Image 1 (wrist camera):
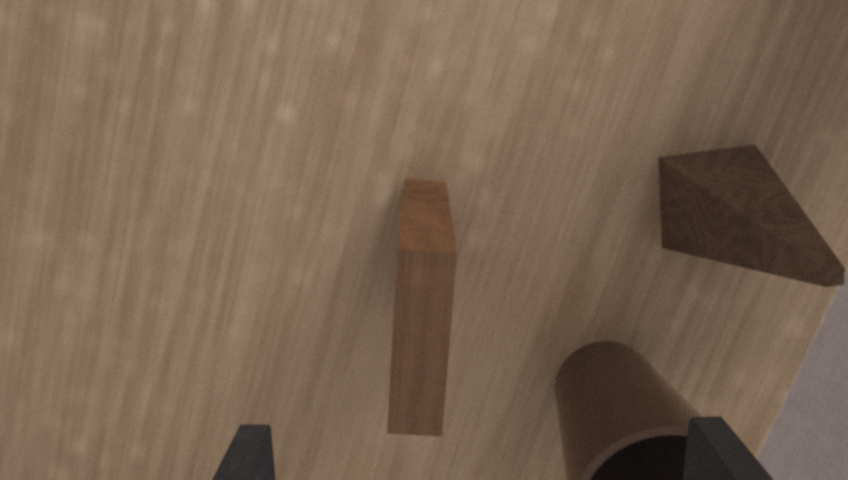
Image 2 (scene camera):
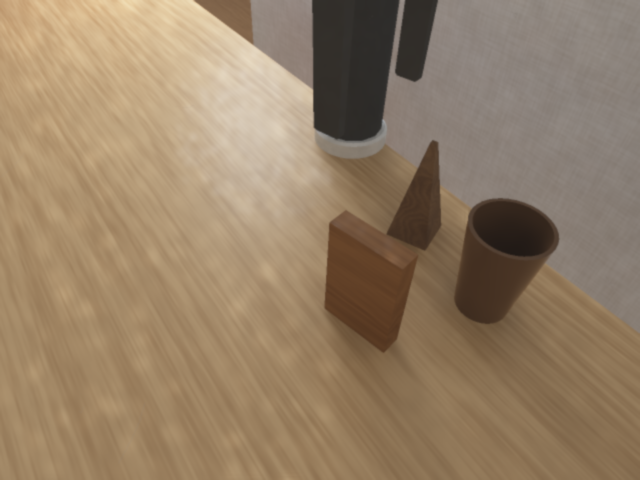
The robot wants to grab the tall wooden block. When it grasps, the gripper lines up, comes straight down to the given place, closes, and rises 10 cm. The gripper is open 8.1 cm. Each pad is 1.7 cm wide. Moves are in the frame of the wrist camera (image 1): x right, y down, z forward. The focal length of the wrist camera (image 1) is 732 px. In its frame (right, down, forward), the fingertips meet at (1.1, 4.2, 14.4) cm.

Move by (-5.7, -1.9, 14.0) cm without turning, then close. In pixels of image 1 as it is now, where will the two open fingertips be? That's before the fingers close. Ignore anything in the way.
(200, 300) and (409, 297)

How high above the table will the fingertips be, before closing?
6.0 cm

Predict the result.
A finger hits the tall wooden block on the way in.

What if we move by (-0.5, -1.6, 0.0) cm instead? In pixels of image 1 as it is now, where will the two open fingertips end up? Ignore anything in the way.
(250, 376) and (662, 369)
